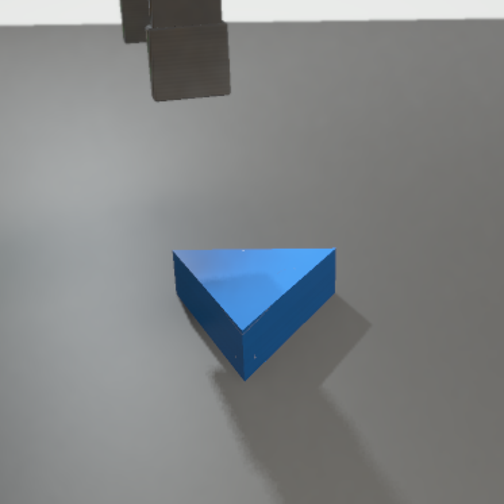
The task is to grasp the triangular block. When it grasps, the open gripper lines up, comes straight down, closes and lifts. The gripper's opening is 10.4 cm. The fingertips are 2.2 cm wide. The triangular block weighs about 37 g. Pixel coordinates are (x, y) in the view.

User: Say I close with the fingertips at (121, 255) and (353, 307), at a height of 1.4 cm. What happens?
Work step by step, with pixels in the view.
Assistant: Way in: clear.
The fingers overlap it by 0.5 cm from their tips.
Width at the pads: 5.7 cm
Once gripped, the pads press on it head-on.
Weight: about 37 g
Center of mass: (251, 296), 0.7 cm horizontally from the middle of where it's gripped
The pads can hold that.
Answer: It's held firmly, and lifts cleanly.
